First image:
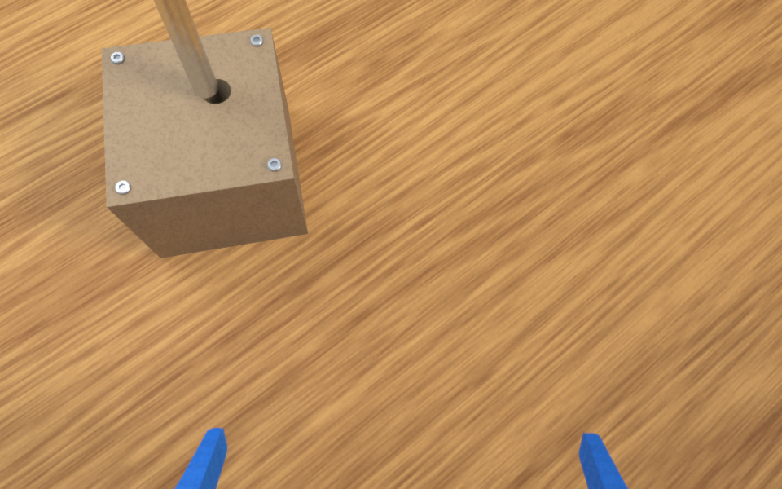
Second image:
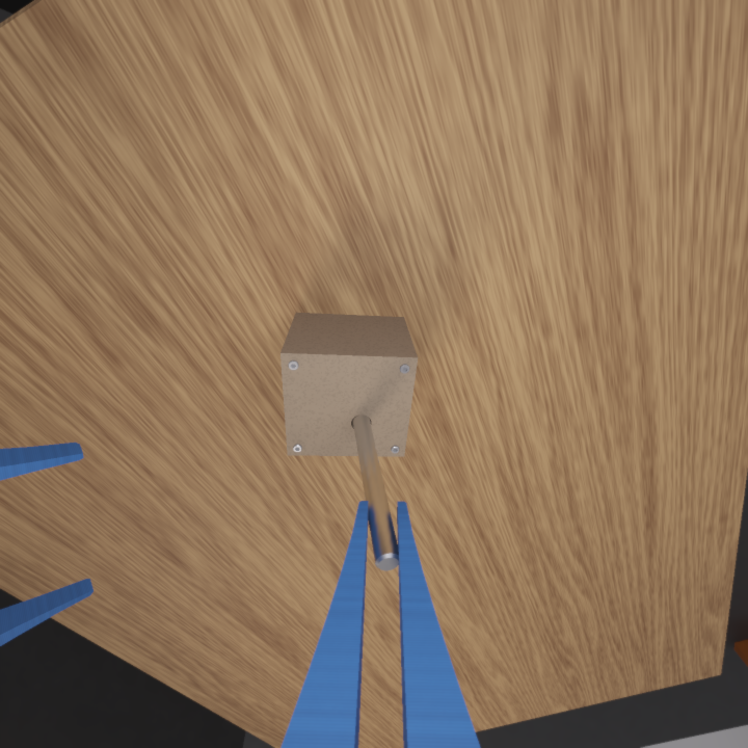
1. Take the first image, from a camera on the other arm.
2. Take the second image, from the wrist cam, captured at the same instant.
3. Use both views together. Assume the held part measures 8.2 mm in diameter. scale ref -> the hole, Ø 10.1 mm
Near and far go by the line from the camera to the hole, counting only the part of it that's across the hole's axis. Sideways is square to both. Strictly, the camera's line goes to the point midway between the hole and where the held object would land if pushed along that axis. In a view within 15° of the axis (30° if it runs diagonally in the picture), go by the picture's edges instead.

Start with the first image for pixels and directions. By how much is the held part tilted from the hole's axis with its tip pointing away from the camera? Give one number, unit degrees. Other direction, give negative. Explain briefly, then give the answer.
Tip at (206, 90)
30 mm back along its center line: (178, 21)
If it were straight, that would be at (180, 28)
The difference has a component of 7.6 px away from the camera
At about 2.81 px/mm, that's 7.6 / 2.81 = 2.7 mm
Its tail end leans asin(2.7 / 30) = 5° that way, so its tip points towards the camera
So: -5
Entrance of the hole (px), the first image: (216, 91)
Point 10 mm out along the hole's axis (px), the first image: (208, 73)
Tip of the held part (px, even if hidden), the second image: (361, 420)
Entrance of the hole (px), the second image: (361, 423)
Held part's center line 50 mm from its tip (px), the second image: (376, 500)
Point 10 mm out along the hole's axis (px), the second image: (361, 436)
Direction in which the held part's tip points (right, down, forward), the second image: [-0.15, -0.49, 0.86]
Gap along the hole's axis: 1.6 mm
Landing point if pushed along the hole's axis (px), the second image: (361, 418)
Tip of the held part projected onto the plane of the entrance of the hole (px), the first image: (208, 92)
